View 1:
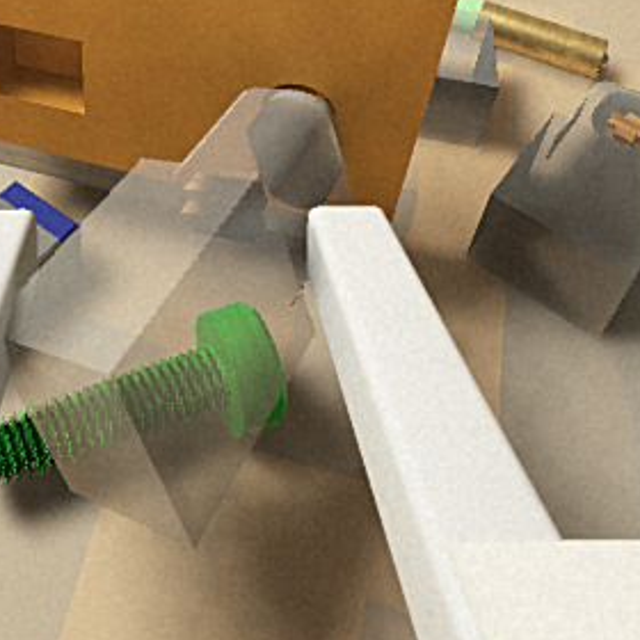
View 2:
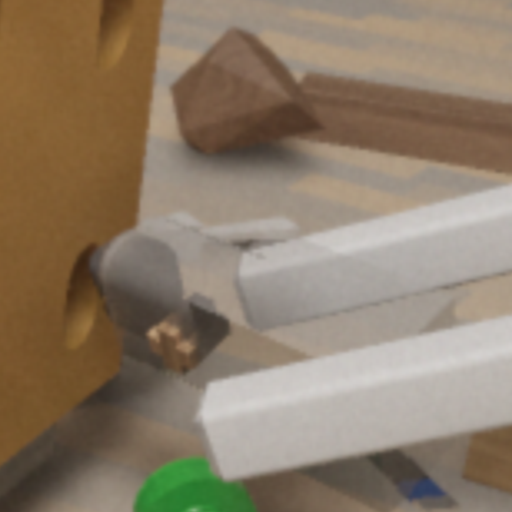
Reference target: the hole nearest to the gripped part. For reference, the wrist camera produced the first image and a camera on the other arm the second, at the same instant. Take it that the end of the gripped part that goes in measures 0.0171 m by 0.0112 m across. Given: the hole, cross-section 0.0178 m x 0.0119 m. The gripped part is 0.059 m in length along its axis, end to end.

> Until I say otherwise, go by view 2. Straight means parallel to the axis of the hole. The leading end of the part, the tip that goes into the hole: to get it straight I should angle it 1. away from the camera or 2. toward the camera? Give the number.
2
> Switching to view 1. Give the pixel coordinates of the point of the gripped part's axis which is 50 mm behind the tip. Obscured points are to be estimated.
(135, 372)
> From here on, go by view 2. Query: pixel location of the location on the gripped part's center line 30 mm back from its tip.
(251, 333)
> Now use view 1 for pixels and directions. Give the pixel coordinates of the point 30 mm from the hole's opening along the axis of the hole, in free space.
(259, 280)
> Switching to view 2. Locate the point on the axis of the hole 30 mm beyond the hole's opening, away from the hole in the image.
(258, 348)
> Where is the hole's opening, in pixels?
(82, 296)
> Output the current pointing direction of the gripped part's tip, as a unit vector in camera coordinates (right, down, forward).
[-0.70, -0.33, 0.64]
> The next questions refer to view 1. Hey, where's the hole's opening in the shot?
(295, 126)
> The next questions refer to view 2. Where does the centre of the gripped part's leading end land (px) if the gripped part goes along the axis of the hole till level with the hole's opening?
(95, 266)
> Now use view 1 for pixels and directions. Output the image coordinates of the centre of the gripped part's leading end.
(319, 118)
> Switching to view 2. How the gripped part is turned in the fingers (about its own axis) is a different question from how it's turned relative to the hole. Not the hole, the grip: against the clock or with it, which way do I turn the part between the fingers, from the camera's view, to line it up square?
with
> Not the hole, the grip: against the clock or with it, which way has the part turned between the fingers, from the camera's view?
against
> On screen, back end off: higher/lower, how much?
Lower, 7°
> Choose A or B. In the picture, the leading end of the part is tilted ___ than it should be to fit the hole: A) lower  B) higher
B
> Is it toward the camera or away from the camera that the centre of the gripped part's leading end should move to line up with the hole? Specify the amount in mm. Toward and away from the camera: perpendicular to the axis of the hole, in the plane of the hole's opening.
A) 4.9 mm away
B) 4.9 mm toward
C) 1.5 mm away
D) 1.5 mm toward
D
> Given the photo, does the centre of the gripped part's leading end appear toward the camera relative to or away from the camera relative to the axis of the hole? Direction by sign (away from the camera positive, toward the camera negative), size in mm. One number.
1.5
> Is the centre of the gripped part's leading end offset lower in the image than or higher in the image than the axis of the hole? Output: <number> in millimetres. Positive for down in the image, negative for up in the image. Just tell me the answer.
-5.3
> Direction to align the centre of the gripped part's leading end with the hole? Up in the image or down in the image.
down
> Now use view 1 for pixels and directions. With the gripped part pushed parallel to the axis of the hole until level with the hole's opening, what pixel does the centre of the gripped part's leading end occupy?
(320, 111)
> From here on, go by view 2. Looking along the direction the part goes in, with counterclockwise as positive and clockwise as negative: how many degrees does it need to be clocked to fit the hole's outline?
-25°
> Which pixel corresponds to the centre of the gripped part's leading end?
(103, 268)
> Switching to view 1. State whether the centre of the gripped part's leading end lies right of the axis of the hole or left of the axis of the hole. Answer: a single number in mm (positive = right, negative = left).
3.4
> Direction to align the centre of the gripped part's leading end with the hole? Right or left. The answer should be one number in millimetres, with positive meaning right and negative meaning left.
-3.4
